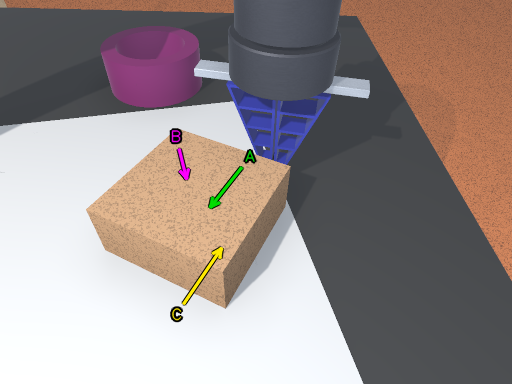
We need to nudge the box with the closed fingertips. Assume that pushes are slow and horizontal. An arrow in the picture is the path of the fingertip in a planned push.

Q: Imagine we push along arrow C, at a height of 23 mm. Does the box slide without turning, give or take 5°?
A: No.
